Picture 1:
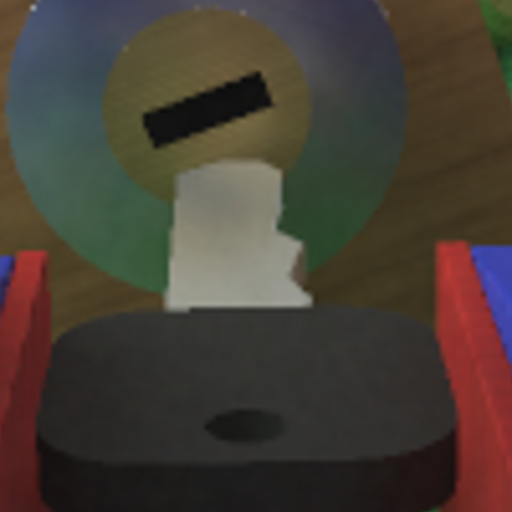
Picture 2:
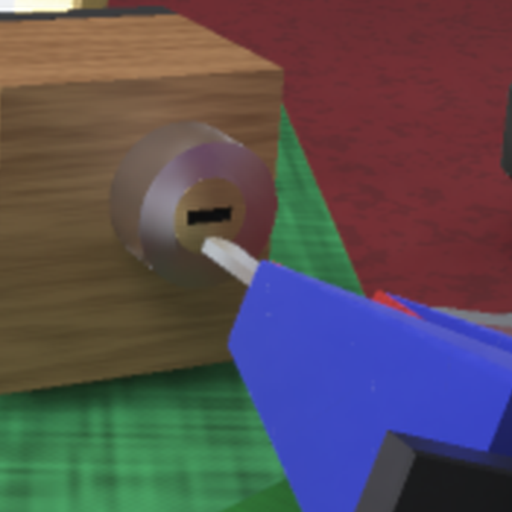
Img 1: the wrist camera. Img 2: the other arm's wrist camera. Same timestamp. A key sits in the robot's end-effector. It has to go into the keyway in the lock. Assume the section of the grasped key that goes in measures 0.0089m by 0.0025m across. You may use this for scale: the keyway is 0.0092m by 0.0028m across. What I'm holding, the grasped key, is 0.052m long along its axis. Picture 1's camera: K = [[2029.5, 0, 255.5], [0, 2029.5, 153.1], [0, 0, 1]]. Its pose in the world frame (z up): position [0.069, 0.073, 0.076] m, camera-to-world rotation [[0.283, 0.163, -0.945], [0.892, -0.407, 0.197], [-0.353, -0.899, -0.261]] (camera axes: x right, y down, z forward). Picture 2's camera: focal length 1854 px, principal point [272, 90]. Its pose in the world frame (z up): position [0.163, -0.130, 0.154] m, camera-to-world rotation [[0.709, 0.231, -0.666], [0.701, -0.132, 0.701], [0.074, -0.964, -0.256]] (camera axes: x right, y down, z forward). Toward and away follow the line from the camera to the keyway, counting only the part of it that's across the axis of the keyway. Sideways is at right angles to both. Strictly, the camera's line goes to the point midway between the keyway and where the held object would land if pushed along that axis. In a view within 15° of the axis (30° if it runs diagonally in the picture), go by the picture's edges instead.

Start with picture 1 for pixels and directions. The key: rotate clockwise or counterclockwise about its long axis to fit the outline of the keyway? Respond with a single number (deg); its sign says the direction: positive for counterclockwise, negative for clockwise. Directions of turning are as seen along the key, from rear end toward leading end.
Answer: +20
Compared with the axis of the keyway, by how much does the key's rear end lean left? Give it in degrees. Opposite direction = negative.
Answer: 0
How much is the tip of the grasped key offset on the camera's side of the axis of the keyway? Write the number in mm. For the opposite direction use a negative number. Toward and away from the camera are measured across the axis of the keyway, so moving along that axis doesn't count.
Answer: -4.4
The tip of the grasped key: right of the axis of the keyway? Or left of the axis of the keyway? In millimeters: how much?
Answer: 2.5 mm right
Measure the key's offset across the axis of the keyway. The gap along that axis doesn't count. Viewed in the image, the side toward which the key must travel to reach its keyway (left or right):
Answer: Left
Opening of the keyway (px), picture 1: [206, 110]
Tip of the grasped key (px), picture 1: [241, 177]
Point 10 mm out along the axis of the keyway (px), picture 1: [205, 148]
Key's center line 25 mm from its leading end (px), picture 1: [244, 297]
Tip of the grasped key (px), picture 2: [216, 244]
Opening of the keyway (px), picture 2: [209, 215]
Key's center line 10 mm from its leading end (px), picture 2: [241, 262]
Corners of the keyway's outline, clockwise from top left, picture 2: [187, 210], [232, 206], [231, 220], [186, 225]
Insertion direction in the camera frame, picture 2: [-0.48, -0.26, 0.84]
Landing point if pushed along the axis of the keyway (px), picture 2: [211, 240]
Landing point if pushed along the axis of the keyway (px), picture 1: [241, 169]
